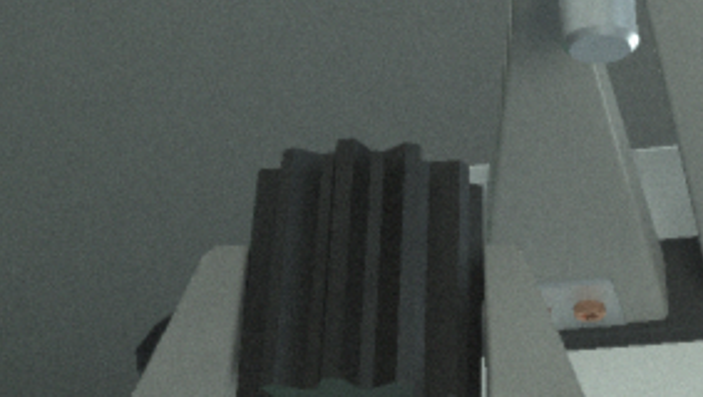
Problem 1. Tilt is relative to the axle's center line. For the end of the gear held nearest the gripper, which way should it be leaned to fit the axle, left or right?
right
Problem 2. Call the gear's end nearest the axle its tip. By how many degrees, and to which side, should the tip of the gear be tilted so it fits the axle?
2° to the left
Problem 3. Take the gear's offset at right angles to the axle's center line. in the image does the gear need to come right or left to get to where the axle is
right
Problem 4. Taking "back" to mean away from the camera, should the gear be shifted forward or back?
forward
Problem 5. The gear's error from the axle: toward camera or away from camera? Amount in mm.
Away from camera, 9.1 mm.
